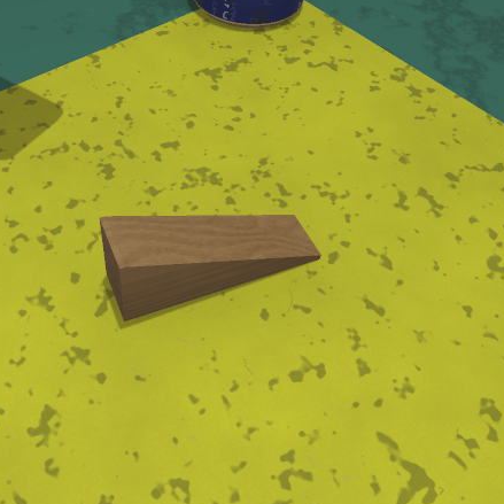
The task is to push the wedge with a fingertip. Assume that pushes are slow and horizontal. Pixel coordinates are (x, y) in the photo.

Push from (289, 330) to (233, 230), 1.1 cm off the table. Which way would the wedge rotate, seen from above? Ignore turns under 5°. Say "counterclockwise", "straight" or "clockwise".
counterclockwise
